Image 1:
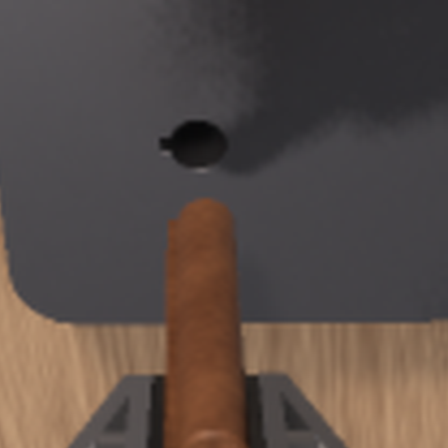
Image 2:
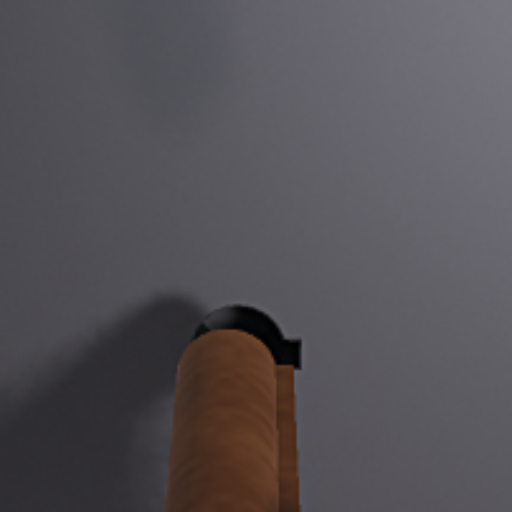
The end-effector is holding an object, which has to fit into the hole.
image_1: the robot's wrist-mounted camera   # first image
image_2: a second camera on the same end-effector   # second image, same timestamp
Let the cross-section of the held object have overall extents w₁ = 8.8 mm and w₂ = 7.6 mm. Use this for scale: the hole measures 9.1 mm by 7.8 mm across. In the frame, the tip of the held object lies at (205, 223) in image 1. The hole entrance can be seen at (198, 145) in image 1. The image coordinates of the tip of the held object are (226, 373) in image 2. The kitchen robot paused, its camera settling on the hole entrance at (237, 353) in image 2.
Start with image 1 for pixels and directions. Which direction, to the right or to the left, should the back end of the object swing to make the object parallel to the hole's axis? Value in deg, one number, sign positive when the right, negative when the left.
-0.2
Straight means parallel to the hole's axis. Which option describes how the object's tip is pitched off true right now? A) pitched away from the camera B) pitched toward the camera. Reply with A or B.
A
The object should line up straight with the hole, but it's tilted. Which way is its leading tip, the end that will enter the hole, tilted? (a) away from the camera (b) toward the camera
a
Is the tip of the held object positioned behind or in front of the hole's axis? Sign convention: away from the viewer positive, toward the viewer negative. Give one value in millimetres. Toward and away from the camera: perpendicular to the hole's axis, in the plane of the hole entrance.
+2
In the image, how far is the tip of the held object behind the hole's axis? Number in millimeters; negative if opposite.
+2
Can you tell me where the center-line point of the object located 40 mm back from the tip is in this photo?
(211, 389)
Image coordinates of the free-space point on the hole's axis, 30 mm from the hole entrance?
(200, 282)
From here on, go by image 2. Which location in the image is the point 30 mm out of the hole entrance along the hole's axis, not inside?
(237, 453)
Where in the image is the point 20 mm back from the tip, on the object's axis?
(222, 493)
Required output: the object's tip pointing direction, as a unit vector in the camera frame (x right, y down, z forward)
[-0.01, -0.18, 0.98]
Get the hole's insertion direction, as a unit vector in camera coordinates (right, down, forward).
[-0.02, -0.02, 1.00]
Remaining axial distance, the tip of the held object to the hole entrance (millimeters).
15 mm
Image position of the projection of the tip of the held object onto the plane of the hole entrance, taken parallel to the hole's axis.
(228, 330)
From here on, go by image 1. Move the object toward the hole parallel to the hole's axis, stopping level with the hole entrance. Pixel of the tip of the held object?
(204, 157)
